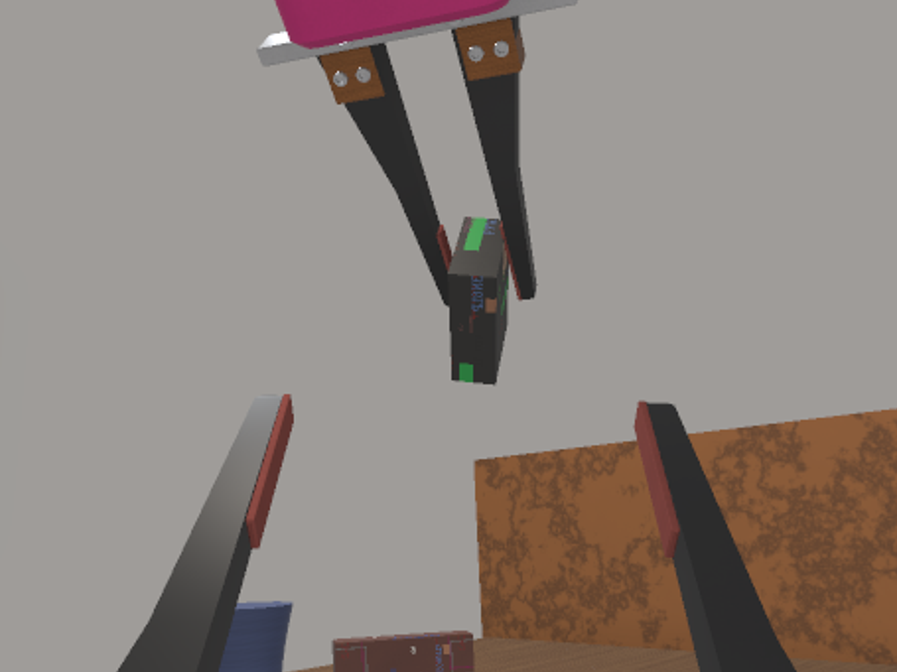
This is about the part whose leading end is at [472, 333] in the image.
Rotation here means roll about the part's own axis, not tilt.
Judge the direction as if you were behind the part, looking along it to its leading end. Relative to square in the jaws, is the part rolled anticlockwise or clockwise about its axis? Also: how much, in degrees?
13.1 degrees anticlockwise

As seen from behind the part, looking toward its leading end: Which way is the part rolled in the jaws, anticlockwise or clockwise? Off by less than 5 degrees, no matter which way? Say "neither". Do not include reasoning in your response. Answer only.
anticlockwise
